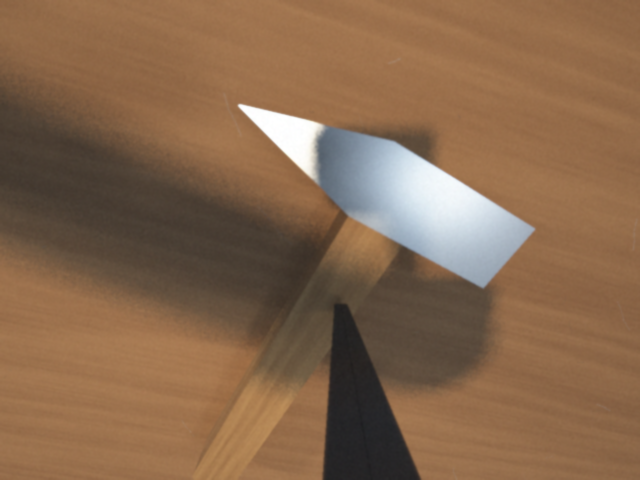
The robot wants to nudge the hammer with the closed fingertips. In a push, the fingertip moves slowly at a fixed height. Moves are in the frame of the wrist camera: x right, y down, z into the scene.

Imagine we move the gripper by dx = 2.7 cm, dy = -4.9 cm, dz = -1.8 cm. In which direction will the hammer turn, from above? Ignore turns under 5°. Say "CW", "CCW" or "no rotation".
no rotation

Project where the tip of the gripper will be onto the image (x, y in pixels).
[410, 200]

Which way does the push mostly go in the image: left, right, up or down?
up
